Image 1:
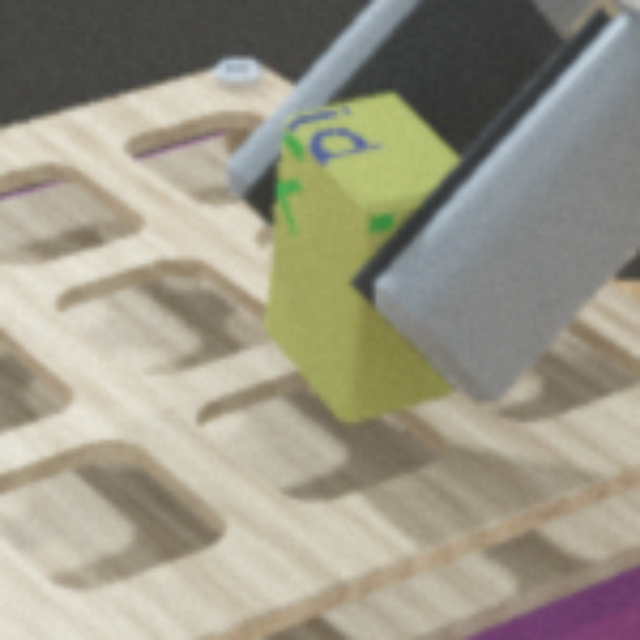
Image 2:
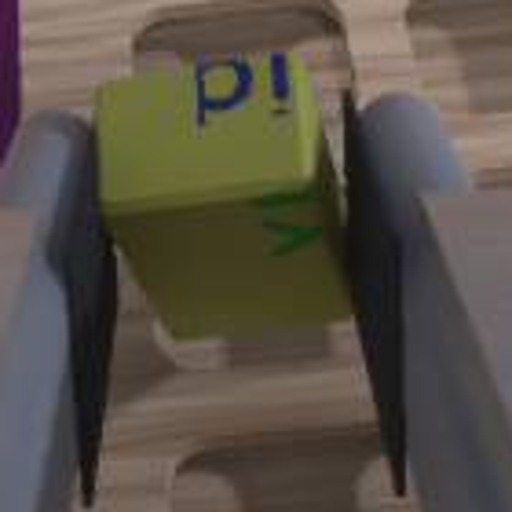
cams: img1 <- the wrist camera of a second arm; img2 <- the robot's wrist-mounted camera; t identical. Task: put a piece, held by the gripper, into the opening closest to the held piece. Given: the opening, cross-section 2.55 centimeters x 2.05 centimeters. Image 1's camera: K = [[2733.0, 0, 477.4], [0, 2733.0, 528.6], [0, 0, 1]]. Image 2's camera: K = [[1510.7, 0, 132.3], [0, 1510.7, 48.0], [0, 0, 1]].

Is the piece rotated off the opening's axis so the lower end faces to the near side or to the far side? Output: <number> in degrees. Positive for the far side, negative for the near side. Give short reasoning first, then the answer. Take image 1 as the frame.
If it were straight, the piece would be seen about 60° from end-on
It's seen about 53° from end-on
Its tail end leans 60 - 53 = 7° to the near side, so its lower end points to the far side
Answer: 7
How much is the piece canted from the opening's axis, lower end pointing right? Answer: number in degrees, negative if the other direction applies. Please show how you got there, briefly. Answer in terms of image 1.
Lower end at (356, 365)
20 mm back along its center line: (376, 211)
If it were straight, that would be at (350, 197)
The difference has a component of 24.6 px right
At about 9.69 px/mm, that's 24.6 / 9.69 = 2.5 mm
Its tail end leans asin(2.5 / 20) = 7° that way, so its lower end points left
Answer: -7
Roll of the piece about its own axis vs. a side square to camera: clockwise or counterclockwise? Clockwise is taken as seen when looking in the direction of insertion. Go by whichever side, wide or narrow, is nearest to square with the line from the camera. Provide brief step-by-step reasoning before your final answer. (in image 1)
Across its lower end, its midline runs from (307, 378) to (405, 353)
Square to the camera, that would run from (300, 358) to (412, 373)
So it's rolled about 34° counterclockwise
Answer: counterclockwise
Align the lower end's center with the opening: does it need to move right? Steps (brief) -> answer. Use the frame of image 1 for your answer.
Lower end at (356, 365), opening at (320, 430)
Gap along the axis ≈ 7.6 mm
Pushed straight in, it lands at (358, 426)
Its miss has a component of 38.4 px right
Scale that way ≈ 9.19 px/mm
Offset = 38.4 / 9.19 = 4.2 mm
Answer: no
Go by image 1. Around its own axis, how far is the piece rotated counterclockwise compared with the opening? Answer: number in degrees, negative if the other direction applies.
-4
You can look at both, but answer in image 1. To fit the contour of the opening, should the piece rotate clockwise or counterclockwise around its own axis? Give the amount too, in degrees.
counterclockwise, 4°
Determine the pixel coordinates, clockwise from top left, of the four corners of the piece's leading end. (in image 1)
(269, 333), (366, 309), (445, 398), (346, 425)
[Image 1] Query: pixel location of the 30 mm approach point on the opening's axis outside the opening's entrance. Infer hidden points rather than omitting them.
(309, 180)
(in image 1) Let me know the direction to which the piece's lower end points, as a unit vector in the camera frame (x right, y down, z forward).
[-0.13, 0.76, 0.64]
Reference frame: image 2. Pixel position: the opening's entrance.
(270, 273)
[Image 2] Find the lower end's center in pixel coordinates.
(258, 271)
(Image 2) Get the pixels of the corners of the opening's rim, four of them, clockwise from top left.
(143, 202), (375, 179), (409, 350), (157, 374)
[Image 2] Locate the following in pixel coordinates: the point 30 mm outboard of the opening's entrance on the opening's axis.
(269, 106)
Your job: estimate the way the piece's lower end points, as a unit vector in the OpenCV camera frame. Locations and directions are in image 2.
[0.25, 0.56, 0.79]
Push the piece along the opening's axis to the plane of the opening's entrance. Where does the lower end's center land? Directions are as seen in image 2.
(258, 307)
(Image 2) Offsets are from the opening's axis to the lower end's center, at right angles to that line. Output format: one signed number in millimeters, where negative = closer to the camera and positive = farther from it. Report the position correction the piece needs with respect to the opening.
4.0
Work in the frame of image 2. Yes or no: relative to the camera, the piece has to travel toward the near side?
No
